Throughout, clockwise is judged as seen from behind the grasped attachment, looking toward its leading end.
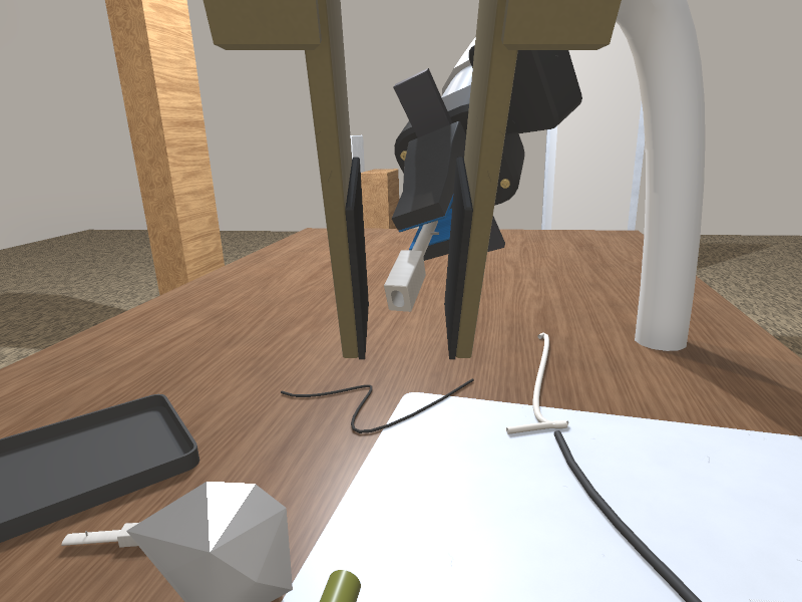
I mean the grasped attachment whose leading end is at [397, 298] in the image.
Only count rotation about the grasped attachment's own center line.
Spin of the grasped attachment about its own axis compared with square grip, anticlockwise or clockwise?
anticlockwise

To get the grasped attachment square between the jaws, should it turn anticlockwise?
no
